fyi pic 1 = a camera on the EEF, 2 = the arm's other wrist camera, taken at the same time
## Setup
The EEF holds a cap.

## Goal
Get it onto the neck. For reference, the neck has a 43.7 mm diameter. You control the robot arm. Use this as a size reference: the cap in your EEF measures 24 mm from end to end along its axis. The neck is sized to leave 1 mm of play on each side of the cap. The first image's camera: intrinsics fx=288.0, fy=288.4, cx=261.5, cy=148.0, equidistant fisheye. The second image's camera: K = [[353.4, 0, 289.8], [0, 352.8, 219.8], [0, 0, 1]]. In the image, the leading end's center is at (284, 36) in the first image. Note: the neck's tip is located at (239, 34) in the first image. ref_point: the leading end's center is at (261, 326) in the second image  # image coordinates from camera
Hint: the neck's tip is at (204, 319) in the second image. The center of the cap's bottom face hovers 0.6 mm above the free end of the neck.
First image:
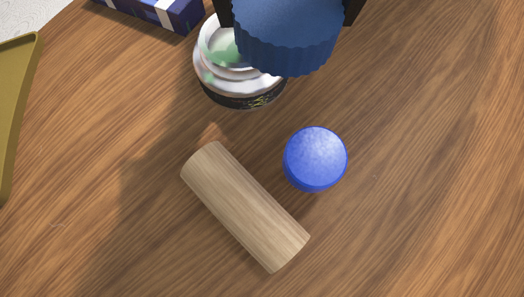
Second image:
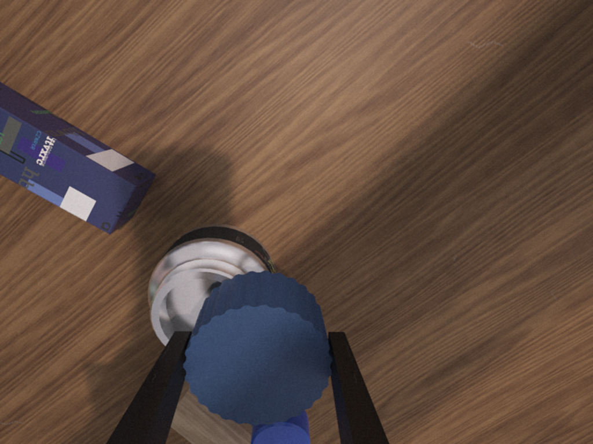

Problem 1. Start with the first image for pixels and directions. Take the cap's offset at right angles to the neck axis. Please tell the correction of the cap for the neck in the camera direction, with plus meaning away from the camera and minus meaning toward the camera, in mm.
+2 mm
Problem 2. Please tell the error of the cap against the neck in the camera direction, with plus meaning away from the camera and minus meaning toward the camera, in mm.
-2 mm
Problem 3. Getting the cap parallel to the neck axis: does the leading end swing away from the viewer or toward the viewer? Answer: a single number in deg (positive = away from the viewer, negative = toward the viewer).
0
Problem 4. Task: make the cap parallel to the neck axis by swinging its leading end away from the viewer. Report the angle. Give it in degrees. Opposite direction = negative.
0
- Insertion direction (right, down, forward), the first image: [0.00, 0.28, 0.96]
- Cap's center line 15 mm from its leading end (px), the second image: (259, 351)
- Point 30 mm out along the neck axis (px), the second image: (185, 374)
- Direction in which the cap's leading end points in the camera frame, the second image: [-0.04, -0.32, 0.95]
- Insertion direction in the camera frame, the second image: [-0.02, -0.31, 0.95]
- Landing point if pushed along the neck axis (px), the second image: (261, 325)
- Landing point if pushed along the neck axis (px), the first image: (284, 36)
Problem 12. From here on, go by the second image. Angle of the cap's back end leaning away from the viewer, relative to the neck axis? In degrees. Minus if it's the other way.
0
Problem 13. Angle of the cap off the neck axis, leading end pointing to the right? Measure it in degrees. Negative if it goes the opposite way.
-1
